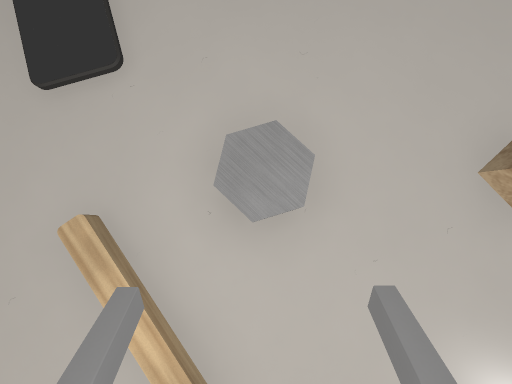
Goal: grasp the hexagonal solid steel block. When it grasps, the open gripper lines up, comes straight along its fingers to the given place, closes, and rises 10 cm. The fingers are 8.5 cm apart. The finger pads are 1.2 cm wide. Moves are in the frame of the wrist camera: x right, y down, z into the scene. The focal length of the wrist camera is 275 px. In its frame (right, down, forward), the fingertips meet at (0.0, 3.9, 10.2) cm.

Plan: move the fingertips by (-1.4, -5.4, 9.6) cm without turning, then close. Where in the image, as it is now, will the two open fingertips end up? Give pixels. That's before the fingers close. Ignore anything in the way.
(178, 172) and (296, 171)

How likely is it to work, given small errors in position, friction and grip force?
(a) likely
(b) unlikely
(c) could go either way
b
